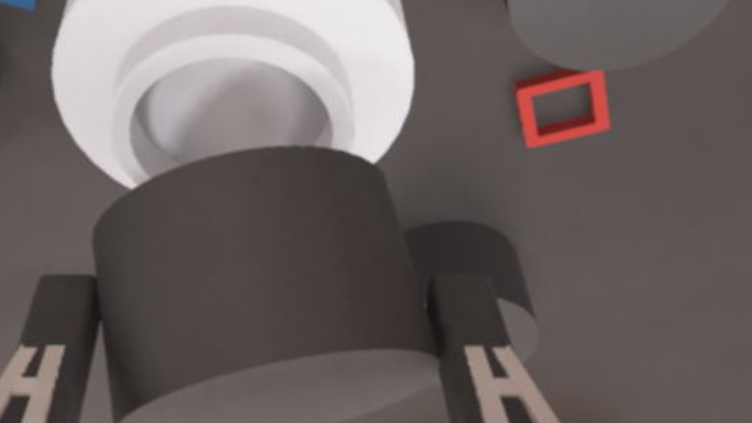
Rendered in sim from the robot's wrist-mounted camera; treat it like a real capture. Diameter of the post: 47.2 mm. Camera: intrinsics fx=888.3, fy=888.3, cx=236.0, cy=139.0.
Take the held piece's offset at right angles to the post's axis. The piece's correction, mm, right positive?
-2.3 mm
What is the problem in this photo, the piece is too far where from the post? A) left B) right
B
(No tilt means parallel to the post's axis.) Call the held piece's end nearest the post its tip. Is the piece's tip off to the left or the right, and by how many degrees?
The left, 12°
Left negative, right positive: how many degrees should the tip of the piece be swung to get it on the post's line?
12°
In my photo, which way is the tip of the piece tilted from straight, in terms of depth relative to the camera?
Toward the camera
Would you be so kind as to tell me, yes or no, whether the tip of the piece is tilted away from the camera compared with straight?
No
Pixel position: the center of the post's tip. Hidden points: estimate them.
[231, 138]
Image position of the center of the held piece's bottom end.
[241, 220]
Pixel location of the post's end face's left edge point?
[112, 135]
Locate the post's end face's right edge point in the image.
[350, 141]
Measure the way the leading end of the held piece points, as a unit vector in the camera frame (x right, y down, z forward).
[-0.19, -0.86, 0.48]
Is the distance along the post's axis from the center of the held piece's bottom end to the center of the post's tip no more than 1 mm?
no
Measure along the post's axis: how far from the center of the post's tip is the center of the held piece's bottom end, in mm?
21.1 mm
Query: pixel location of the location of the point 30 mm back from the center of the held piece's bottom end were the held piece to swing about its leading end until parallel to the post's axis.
[239, 371]
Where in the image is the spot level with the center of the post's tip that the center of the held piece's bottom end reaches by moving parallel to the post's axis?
[243, 138]
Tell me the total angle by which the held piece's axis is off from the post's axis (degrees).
22 deg
